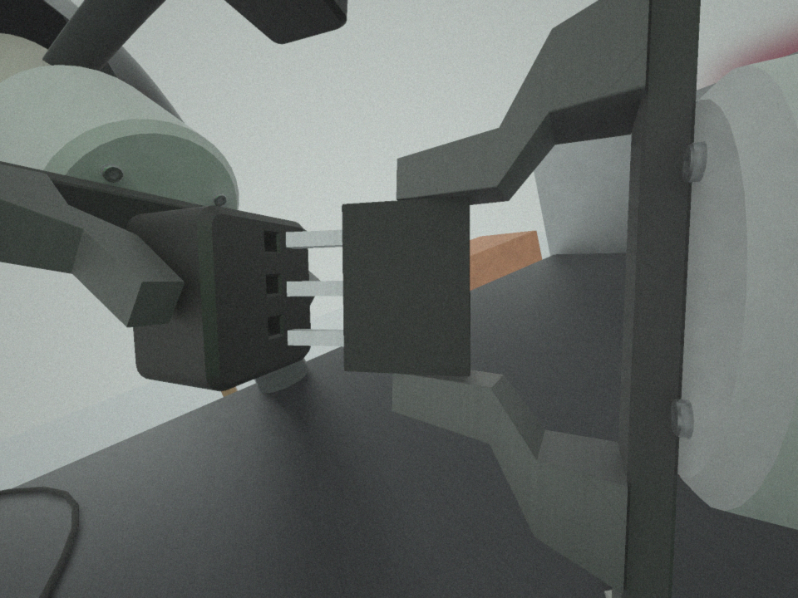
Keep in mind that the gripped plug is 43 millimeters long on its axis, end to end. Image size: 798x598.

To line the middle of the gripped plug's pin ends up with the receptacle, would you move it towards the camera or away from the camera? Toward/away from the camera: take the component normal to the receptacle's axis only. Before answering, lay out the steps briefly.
Tip at [290, 288], receptacle at [274, 285]
Gap along the axis ≈ 12.1 mm
Pushed straight in, it lands at [253, 288]
Its miss has a component of 21.0 px towards the camera
Scale that way ≈ 2.65 px/mm
Offset = 21.0 / 2.65 = 7.9 mm
So: away

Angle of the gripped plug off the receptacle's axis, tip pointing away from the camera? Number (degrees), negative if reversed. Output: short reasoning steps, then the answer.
If it were straight, the gripped plug would be seen about 51° from end-on
It's seen about 62° from end-on
Its rear end leans 62 - 51 = 11° away from the camera, so its tip points towards the camera
So: -11

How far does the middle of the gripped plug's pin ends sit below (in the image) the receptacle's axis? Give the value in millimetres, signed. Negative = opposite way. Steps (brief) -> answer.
Tip at [290, 288], receptacle at [274, 285]
Gap along the axis ≈ 12.1 mm
Pushed straight in, it lands at [253, 288]
Its miss has a component of 3.6 px down in the image
Scale that way ≈ 3.64 px/mm
Offset = 3.6 / 3.64 = 1.0 mm
So: 1.0

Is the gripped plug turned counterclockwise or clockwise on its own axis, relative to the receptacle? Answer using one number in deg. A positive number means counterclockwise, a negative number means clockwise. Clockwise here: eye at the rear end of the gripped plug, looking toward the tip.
-3

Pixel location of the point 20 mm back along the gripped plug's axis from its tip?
[367, 288]

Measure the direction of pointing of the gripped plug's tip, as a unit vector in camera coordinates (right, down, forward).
[-0.98, 0.01, 0.21]

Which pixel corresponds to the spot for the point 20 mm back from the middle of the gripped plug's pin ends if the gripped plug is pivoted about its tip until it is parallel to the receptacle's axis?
[361, 289]
